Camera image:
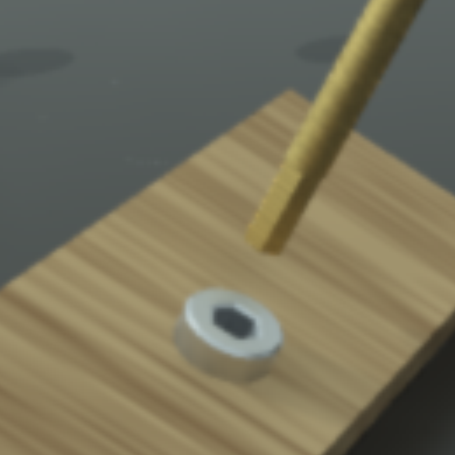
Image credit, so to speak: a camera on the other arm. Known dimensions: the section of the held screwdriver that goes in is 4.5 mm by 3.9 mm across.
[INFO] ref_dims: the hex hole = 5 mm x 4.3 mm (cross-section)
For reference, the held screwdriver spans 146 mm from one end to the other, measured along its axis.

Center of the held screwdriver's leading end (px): (262, 244)
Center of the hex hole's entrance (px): (236, 320)
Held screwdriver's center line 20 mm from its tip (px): (351, 84)
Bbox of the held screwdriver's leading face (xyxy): [243, 231, 281, 257]
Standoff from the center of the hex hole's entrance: 0 mm
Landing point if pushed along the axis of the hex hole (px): (261, 247)
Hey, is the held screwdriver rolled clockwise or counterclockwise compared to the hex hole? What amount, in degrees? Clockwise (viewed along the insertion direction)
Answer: Hard to tell from this view: probably between 35.0° clockwise and 4.0° clockwise. A closer look or another angle would help.
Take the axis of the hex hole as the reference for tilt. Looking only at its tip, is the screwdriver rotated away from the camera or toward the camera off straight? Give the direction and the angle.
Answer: Toward the camera, 7.1°
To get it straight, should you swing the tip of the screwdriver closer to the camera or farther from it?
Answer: farther
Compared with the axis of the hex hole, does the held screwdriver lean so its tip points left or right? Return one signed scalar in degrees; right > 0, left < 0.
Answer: -1.7
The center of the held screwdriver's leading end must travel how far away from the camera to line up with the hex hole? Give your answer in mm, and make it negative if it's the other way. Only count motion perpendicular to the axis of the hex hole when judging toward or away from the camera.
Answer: -13
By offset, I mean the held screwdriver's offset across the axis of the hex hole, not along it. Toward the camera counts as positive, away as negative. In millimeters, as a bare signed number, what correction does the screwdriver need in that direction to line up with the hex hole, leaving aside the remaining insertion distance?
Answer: 13
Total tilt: 7.3°
